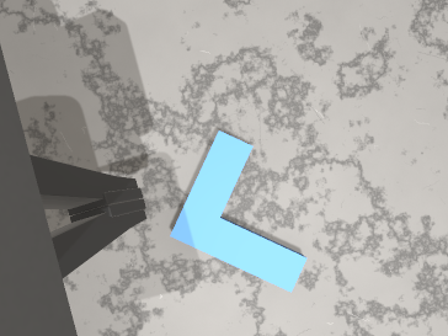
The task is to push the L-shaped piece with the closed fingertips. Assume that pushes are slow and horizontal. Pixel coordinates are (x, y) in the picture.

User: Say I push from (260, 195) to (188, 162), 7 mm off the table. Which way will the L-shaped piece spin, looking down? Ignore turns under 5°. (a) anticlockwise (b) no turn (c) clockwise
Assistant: a
